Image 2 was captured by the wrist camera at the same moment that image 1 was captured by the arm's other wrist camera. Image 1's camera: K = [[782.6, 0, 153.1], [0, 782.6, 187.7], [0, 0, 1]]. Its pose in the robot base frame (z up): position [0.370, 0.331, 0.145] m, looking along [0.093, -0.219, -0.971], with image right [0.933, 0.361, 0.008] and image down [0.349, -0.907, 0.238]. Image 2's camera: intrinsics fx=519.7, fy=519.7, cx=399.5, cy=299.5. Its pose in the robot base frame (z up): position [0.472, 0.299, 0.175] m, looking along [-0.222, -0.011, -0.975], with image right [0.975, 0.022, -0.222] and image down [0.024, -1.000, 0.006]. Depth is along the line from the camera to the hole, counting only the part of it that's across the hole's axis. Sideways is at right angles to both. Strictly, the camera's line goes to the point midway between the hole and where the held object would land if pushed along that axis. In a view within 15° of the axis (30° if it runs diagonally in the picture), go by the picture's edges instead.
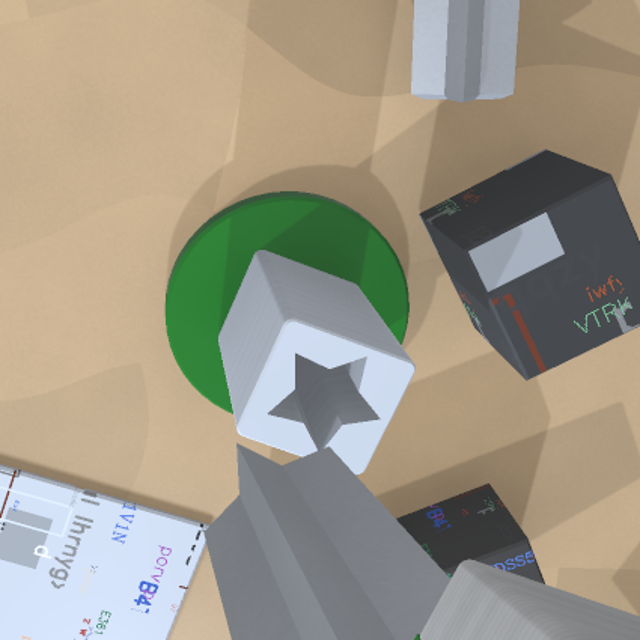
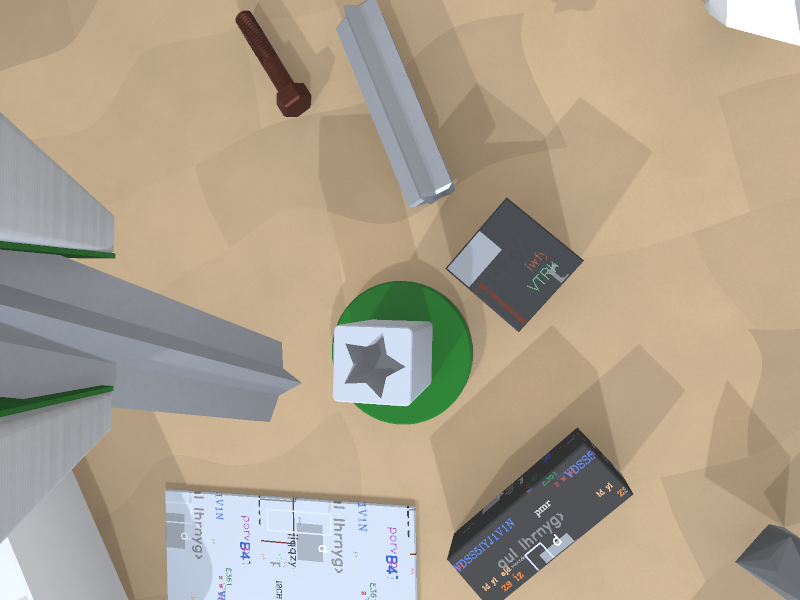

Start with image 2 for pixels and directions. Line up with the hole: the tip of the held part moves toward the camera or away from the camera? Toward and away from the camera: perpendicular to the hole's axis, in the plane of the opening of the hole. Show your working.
Image 2: leading end at [266, 381], hole at [371, 365]
Image 1: leading end at [278, 506], hole at [325, 399]
Let g be the gap along the axis, d the offset away from image 2's camera, and s the offset downward in image 2
s ≈ -6.5 mm
In image 2 it looks 25.7 mm out along the axis: 0.3 g + 0.95 d + 0.06 s = 25.7
In image 1 it looks 10.2 mm out along the axis: 0.52 g - 0.33 d + 0.79 s = 10.2
Solving: g = 39.1 mm, d = 15.1 mm
So: toward
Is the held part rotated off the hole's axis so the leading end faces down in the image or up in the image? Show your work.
Leading end at [266, 381]
50 mm back along its center line: [111, 344]
If it were straight, that would be at [118, 430]
The difference has a component of 84.4 px up in the image
At about 6.15 px/mm, that's 84.4 / 6.15 = 13.7 mm
Its back end leans asin(13.7 / 50) = 16° that way, so its leading end points down in the image
So: down
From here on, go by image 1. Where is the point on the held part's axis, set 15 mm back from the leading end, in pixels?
[305, 555]
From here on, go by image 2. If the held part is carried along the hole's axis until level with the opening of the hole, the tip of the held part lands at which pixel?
[323, 362]
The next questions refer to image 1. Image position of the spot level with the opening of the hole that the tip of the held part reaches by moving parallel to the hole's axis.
[243, 370]
